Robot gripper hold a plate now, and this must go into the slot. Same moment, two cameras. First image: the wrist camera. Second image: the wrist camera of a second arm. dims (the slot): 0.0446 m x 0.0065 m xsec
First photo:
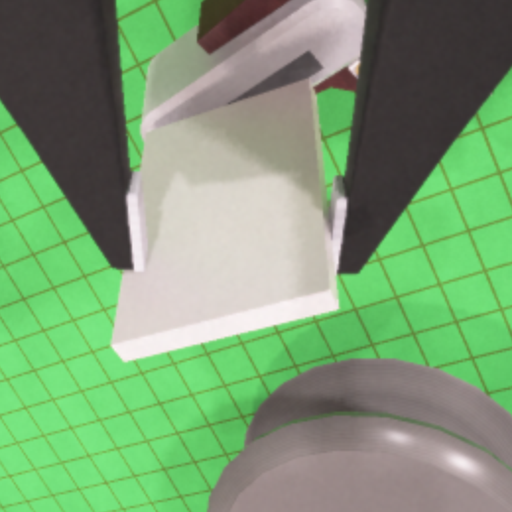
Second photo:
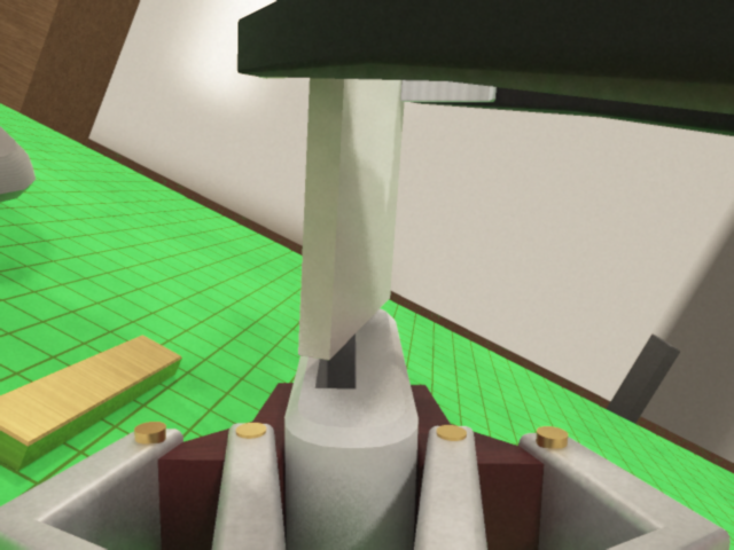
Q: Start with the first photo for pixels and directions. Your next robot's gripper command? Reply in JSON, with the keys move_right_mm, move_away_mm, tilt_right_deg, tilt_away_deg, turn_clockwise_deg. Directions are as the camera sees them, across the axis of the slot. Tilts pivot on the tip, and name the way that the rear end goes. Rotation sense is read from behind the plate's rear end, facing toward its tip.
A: {"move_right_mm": 3.5, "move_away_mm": 0.4, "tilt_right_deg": 2, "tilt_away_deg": 2, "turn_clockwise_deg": -16}

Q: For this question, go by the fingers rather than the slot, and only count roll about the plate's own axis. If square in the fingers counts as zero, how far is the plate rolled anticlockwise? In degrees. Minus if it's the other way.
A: 23
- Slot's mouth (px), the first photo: (243, 106)
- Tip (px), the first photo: (229, 113)
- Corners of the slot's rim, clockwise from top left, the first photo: (168, 142), (309, 49), (324, 68), (185, 157)
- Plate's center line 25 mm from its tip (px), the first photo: (227, 177)
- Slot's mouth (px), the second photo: (339, 342)
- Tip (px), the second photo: (351, 322)
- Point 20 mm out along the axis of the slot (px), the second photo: (339, 241)
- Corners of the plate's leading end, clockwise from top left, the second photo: (298, 355), (367, 296), (389, 298), (329, 361)
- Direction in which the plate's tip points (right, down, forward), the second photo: [-0.06, 0.98, 0.21]
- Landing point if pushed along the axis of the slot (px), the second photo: (351, 338)
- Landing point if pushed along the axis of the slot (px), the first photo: (229, 105)

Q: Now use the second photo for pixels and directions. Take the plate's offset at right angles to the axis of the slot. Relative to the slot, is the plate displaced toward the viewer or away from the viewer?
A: Away from the viewer

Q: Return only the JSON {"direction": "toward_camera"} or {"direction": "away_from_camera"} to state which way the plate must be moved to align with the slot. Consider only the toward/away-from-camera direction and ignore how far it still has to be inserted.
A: {"direction": "toward_camera"}
